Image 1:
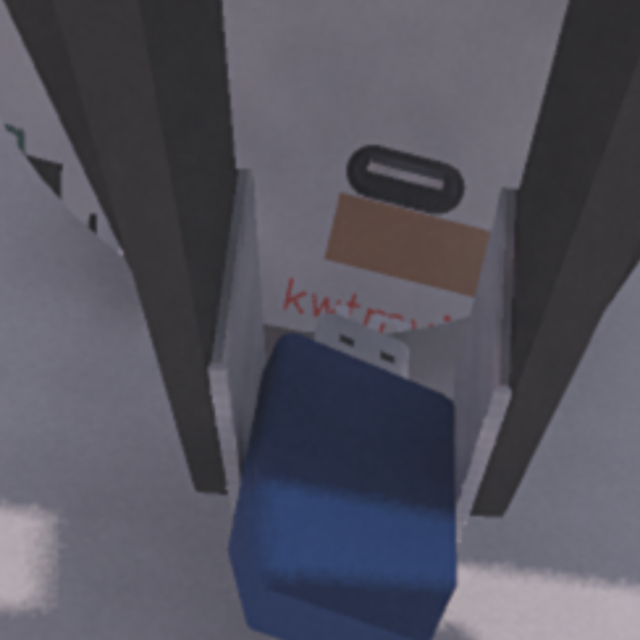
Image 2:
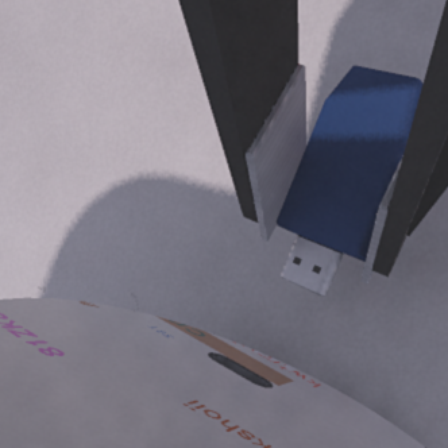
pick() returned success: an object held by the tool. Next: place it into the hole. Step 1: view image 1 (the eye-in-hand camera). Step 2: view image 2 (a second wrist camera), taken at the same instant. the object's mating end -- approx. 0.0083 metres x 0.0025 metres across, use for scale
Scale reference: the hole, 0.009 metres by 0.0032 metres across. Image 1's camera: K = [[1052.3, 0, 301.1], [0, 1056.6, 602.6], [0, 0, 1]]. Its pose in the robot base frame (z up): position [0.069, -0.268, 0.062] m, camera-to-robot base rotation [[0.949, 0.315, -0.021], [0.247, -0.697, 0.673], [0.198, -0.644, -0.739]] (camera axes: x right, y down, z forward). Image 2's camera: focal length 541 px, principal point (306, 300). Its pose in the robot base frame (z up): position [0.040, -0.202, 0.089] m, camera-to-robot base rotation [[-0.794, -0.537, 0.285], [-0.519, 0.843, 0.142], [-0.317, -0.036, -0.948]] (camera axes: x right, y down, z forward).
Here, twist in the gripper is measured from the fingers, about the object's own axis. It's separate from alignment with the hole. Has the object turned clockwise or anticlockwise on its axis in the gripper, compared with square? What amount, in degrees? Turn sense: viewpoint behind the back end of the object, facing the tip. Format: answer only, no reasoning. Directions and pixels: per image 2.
21° clockwise

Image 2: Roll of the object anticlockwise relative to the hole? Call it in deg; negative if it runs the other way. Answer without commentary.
-11

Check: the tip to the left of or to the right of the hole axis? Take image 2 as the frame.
right

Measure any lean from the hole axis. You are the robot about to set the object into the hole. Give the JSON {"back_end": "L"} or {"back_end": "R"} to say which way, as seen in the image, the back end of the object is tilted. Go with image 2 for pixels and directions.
{"back_end": "L"}

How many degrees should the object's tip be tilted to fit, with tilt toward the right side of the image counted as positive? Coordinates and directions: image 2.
-2°

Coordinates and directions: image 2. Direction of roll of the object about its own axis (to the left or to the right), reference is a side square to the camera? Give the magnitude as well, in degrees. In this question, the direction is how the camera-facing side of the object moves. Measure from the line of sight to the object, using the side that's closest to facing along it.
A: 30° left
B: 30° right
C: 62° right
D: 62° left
A

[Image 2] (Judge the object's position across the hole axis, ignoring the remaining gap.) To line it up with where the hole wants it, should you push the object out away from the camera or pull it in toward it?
Pull in
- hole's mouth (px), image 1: (405, 180)
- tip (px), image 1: (362, 337)
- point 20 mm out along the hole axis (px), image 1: (389, 305)
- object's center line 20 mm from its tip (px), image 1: (348, 499)
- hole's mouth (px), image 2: (240, 370)
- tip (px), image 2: (302, 287)
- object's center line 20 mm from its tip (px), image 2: (354, 161)
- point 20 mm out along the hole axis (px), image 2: (299, 239)
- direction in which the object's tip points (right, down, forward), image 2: [-0.38, 0.92, 0.09]
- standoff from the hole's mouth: 14 mm
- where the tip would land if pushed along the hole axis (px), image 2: (265, 368)
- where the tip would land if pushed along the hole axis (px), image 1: (375, 254)
